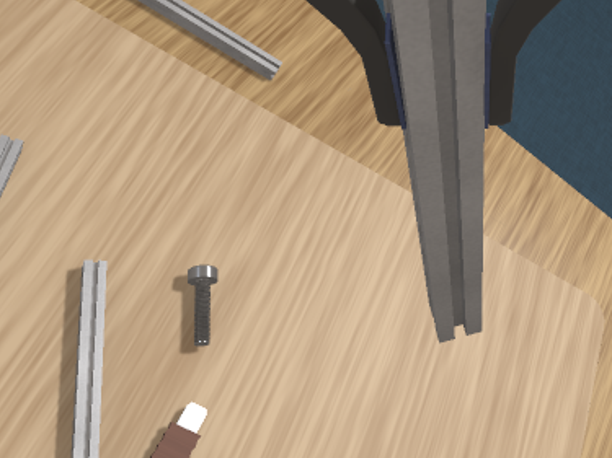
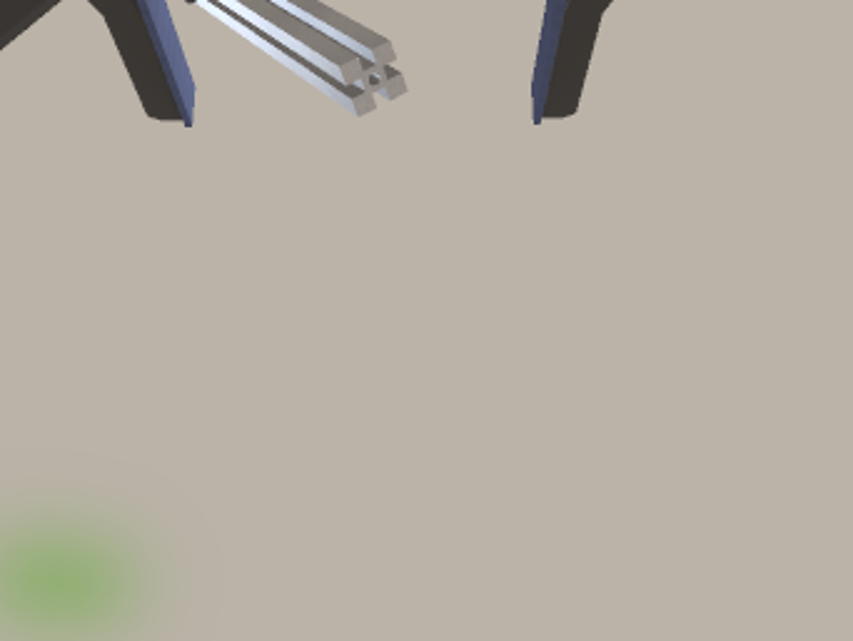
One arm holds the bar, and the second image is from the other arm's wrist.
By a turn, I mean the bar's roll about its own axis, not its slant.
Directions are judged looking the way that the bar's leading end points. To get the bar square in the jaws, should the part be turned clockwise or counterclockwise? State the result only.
Clockwise
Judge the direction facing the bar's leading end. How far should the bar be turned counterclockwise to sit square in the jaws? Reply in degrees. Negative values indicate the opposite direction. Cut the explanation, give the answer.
15
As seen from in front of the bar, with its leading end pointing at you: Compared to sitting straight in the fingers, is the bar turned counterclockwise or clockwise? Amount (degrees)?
15 degrees clockwise
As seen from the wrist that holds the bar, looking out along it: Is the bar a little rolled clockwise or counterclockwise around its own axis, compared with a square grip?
Counterclockwise
